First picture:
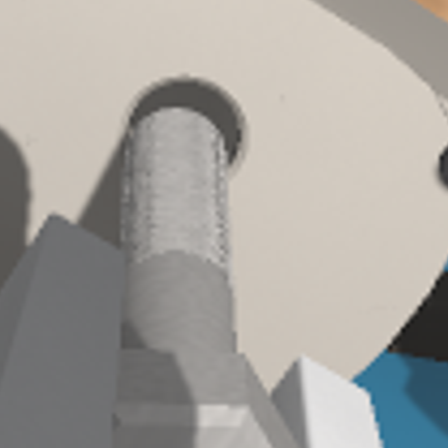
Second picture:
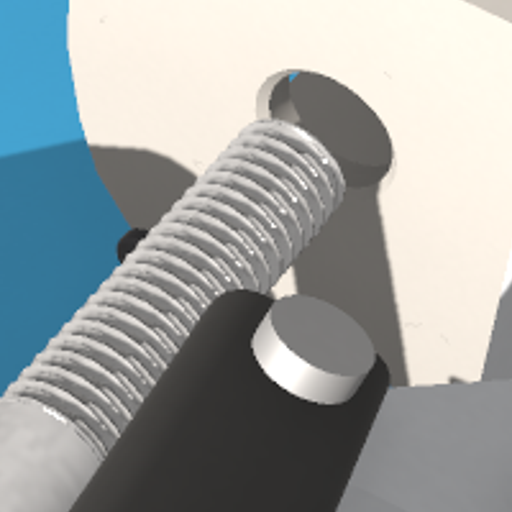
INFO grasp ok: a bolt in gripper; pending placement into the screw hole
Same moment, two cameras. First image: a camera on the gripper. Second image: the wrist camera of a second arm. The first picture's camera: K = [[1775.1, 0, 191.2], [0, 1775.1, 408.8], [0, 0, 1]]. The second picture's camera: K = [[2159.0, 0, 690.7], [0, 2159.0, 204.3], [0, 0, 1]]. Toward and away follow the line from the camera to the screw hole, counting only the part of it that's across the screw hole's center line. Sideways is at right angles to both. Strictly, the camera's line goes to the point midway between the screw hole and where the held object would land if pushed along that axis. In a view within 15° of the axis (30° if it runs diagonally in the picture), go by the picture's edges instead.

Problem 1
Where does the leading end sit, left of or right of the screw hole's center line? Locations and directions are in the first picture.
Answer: Left

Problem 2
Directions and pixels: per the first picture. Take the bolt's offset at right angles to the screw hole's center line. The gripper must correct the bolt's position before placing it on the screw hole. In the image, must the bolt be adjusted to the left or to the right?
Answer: To the right

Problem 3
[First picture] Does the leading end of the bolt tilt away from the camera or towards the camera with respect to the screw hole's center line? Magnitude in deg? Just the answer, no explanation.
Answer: Towards, 1 deg

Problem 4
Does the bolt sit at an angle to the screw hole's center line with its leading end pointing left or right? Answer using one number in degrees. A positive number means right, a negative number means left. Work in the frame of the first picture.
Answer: -1
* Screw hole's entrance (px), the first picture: [183, 138]
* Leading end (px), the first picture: [175, 152]
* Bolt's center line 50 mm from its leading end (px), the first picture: [175, 406]
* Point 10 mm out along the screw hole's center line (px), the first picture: [182, 176]
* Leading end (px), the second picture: [293, 165]
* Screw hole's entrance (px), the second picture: [325, 136]
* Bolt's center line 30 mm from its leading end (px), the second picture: [73, 420]
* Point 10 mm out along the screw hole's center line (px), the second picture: [258, 211]
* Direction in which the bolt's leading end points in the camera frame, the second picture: [0.39, -0.61, 0.69]
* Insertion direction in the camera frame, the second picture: [0.40, -0.60, 0.69]
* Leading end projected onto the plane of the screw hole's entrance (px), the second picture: [318, 137]
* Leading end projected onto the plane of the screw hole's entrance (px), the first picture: [176, 138]

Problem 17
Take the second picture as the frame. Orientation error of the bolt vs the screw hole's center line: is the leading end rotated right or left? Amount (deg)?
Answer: Left, 1 deg
